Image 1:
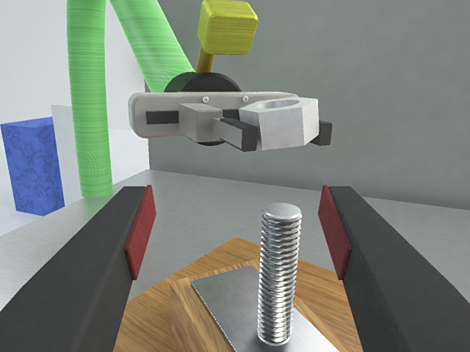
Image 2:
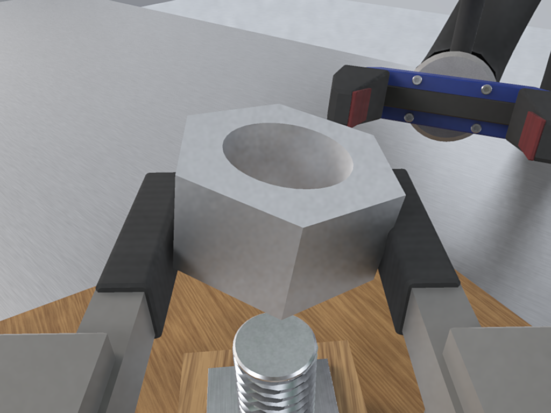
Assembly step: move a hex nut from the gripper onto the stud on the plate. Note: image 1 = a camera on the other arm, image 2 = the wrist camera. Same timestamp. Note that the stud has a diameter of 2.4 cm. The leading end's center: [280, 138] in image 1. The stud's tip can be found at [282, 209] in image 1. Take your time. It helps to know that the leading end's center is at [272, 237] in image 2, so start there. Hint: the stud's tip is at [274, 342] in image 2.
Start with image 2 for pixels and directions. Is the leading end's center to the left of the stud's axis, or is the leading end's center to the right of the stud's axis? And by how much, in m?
0.0000 m
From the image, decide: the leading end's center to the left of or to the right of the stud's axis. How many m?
0.0000 m
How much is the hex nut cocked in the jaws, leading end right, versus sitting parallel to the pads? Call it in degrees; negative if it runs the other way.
-9
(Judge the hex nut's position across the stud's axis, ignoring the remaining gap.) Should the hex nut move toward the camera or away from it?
away
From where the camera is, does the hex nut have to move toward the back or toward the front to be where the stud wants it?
back
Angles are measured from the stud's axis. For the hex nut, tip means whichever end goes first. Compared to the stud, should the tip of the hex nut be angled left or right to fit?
Right.
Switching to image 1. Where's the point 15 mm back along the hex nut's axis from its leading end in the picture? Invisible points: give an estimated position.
[278, 113]
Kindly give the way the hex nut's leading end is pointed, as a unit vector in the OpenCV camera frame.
[0.13, 0.93, 0.35]
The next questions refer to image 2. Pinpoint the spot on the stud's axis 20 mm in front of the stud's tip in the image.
[273, 290]
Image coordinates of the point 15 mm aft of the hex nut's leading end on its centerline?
[283, 177]
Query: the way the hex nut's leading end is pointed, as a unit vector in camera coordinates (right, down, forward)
[-0.15, 0.81, 0.57]
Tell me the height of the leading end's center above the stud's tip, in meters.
0.0419
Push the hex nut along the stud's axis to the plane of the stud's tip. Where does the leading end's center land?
[275, 362]
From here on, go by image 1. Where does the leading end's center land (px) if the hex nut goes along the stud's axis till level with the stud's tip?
[276, 205]
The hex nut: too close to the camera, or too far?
Too far
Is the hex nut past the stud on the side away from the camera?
Yes
